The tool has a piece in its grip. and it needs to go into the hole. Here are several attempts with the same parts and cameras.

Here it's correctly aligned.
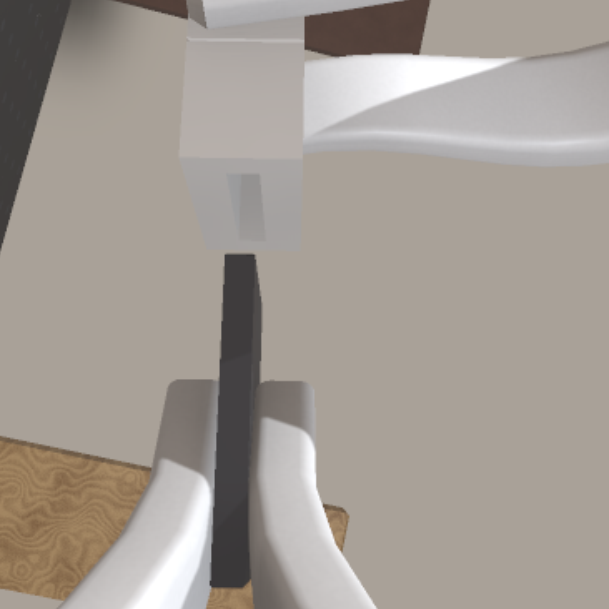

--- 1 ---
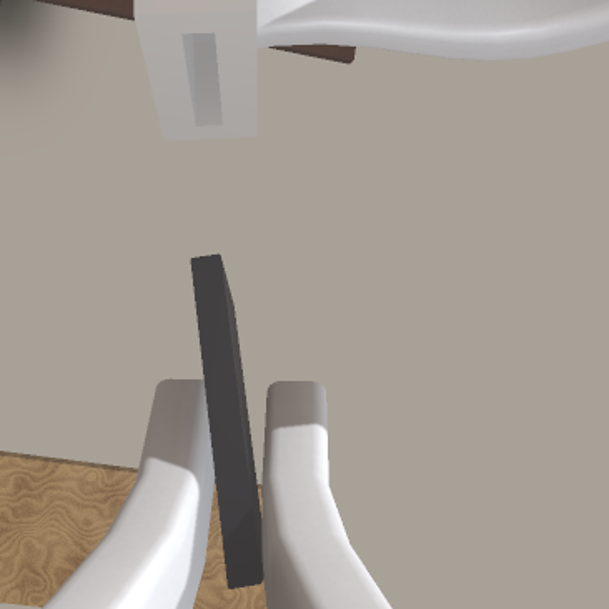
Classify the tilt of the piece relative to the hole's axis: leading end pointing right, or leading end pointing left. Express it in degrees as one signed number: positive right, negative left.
-5.2
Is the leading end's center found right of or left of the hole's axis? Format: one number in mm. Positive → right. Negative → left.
0.6
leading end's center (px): [214, 283]
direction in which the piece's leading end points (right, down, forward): [-0.15, -0.92, 0.37]

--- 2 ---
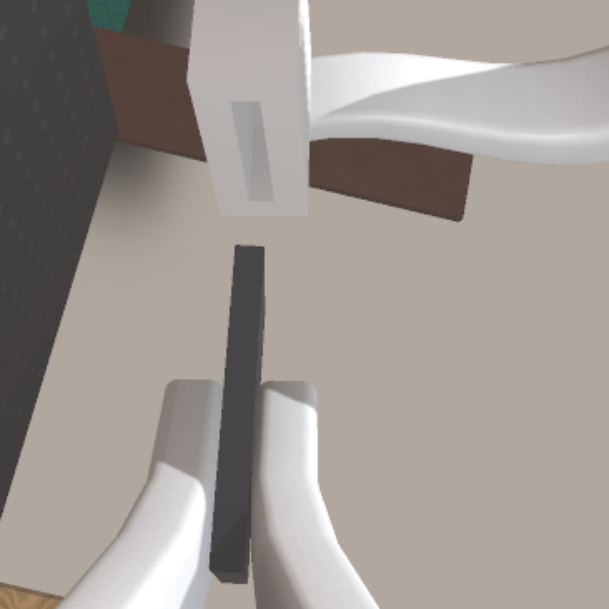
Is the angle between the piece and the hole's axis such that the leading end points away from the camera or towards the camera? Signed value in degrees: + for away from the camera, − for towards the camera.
-4.5
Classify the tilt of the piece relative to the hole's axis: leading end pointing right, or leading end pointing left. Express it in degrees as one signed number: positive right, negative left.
1.1
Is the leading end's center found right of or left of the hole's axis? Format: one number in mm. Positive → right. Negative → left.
0.6
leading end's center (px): [251, 283]
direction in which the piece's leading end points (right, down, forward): [0.05, -0.89, 0.46]

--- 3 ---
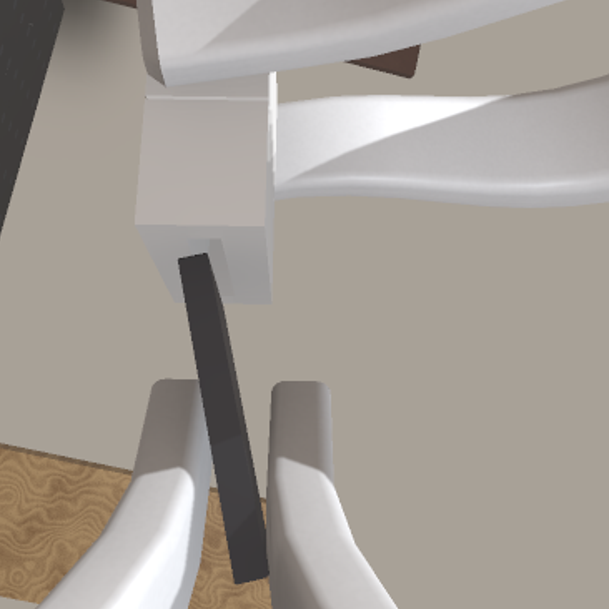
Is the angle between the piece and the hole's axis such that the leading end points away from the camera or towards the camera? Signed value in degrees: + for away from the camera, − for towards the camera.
1.8
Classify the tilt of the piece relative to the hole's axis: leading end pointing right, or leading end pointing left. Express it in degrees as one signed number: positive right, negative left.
-13.1
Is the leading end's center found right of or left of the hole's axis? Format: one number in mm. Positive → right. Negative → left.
-1.3
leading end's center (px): [202, 285]
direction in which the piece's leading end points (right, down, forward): [-0.21, -0.90, 0.38]

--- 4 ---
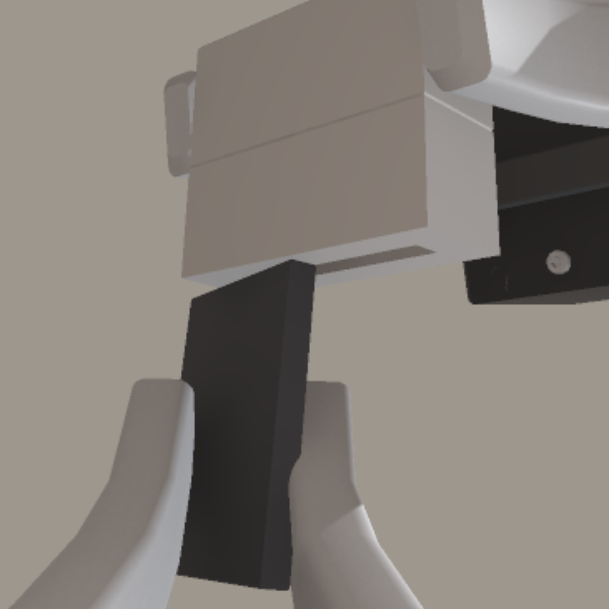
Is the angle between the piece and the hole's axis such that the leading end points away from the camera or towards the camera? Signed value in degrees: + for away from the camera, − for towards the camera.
1.5
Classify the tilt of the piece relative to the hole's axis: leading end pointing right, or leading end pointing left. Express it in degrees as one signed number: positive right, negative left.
3.5
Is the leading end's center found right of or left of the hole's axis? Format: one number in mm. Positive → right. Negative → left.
-10.5
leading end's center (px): [248, 282]
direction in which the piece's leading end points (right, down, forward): [0.09, -0.92, 0.39]
